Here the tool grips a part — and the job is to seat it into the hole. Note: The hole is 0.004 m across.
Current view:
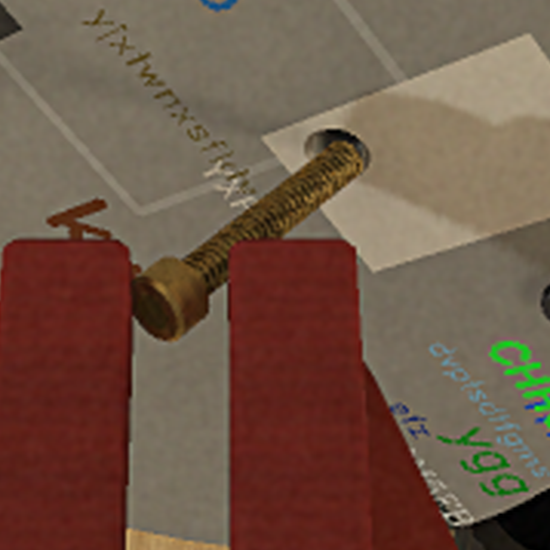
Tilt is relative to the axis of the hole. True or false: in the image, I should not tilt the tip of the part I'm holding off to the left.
False
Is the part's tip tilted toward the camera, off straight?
No.
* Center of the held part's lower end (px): (346, 158)
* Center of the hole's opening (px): (336, 153)
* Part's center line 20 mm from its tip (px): (165, 301)
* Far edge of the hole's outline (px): (331, 172)
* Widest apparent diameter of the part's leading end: 42 px
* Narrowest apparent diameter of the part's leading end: 28 px
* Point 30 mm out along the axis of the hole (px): (233, 512)
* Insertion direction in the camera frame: [0.26, -0.57, 0.78]
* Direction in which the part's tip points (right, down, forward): [0.63, -0.35, 0.69]
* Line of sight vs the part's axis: 46°
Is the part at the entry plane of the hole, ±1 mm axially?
Yes
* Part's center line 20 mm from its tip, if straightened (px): (285, 379)
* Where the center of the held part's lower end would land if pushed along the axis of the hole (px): (348, 151)
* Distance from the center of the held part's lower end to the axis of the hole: 0.9 mm
